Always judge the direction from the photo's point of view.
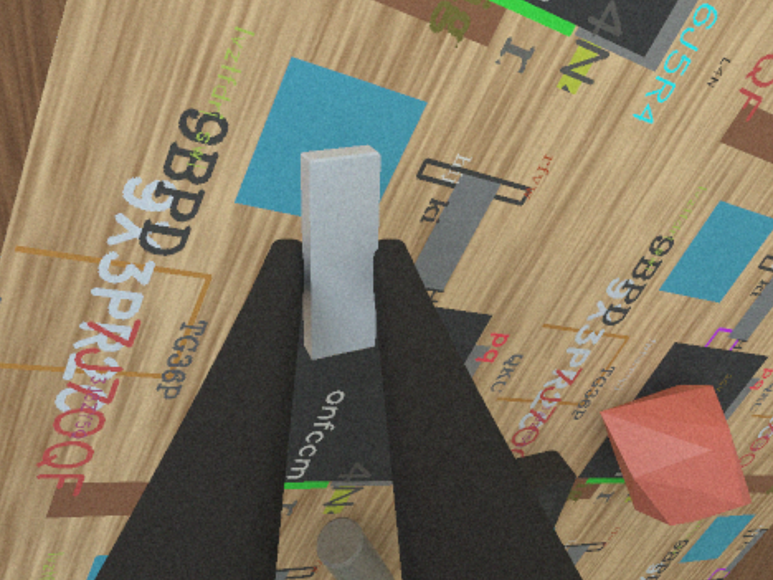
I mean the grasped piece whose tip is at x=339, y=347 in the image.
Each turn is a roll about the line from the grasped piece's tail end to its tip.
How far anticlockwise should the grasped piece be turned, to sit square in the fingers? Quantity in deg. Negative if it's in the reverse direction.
-20
